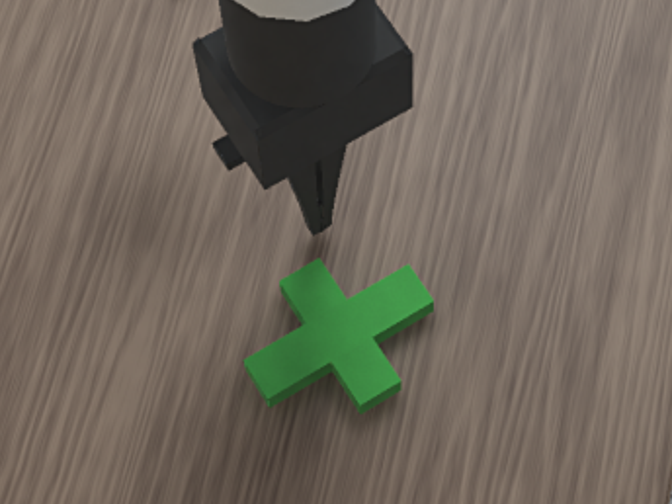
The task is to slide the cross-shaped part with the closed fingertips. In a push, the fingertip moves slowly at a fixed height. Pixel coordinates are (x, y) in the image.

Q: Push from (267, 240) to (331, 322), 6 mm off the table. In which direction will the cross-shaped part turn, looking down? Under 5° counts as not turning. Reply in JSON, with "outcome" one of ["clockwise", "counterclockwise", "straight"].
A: {"outcome": "straight"}
